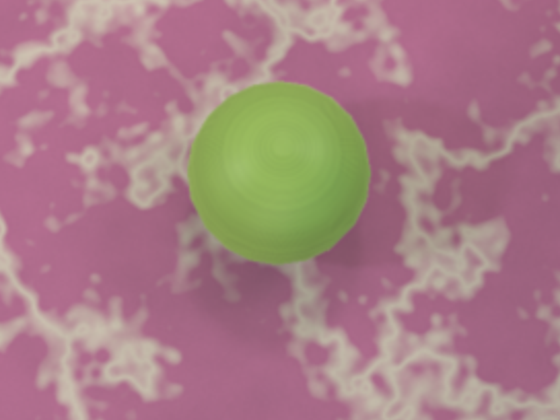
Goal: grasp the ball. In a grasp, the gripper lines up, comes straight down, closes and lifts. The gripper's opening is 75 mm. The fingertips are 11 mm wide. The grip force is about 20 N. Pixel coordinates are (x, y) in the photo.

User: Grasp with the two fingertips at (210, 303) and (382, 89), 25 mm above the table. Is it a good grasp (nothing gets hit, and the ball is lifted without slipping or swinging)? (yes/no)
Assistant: yes
